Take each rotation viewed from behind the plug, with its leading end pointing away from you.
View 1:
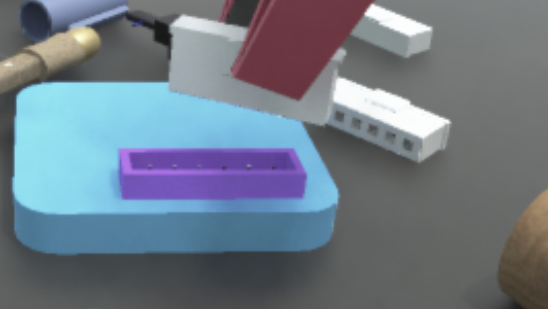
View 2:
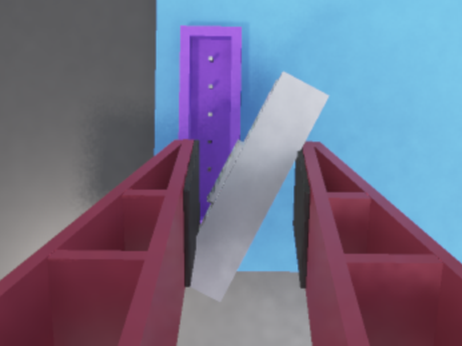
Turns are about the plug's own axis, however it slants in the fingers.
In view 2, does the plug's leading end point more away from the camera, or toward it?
Away
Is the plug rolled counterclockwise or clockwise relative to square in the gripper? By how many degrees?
26.9° clockwise
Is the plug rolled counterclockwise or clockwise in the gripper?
Clockwise
